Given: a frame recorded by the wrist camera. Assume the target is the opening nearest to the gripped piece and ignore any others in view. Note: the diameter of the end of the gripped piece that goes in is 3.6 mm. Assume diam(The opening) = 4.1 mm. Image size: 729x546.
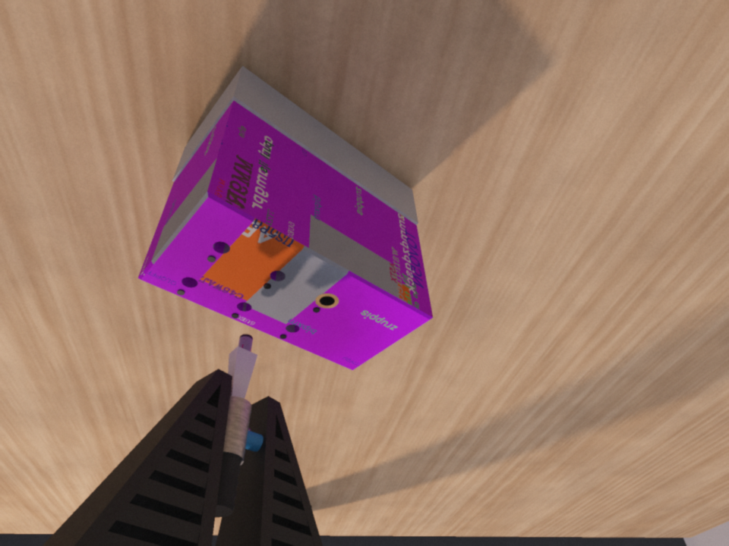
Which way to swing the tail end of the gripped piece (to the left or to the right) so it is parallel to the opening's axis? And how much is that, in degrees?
right, 1°

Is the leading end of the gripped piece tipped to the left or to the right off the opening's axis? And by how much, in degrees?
right, 1°

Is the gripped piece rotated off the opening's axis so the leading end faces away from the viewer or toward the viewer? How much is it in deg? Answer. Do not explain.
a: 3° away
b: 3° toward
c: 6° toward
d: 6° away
a

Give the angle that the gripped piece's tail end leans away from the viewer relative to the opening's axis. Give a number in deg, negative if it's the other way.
-3

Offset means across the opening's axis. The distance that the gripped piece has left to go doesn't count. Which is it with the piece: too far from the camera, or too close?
Too far from the camera, 1.4 mm.
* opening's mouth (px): (244, 306)
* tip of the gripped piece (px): (246, 337)
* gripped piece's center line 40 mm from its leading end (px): (219, 489)
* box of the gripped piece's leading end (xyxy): [239, 333, 253, 342]
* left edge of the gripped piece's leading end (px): (239, 337)
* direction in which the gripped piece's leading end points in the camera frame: [-0.03, -0.69, 0.72]
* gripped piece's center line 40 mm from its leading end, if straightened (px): (223, 492)
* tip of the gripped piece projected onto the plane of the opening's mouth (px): (250, 310)
